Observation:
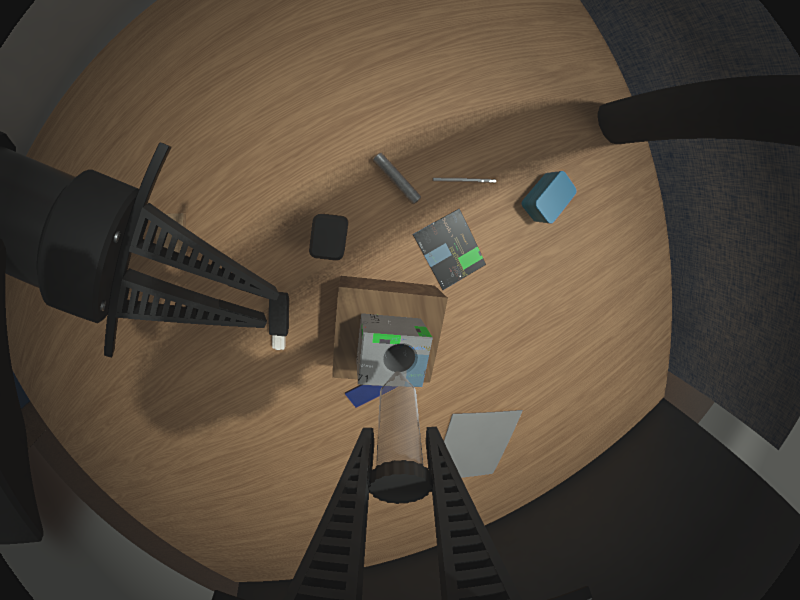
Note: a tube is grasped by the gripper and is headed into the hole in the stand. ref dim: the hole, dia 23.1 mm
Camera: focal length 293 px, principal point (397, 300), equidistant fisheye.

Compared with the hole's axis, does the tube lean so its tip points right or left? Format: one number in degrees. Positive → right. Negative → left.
9

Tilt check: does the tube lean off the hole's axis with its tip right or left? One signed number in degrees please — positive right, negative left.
9

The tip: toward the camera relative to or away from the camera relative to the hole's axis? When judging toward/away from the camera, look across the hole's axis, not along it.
Toward

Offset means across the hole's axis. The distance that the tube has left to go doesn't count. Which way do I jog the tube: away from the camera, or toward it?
away

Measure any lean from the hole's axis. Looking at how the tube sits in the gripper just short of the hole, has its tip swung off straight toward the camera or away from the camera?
Its tip has swung 3° toward the camera.

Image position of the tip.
(397, 374)

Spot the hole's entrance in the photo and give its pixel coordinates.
(399, 359)

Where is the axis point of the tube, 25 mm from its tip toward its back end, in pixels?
(398, 401)

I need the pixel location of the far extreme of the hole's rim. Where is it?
(403, 372)

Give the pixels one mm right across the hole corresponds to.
1.4

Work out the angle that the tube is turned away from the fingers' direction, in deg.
2°

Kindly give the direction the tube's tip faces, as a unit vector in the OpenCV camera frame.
[-0.01, -0.38, 0.92]

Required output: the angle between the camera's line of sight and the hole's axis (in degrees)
30°

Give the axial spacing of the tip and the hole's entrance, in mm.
25.2 mm

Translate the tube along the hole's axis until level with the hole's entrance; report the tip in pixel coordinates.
(392, 356)

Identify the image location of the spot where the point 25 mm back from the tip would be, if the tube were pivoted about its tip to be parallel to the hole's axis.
(404, 398)

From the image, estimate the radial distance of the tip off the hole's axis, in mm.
6.1 mm
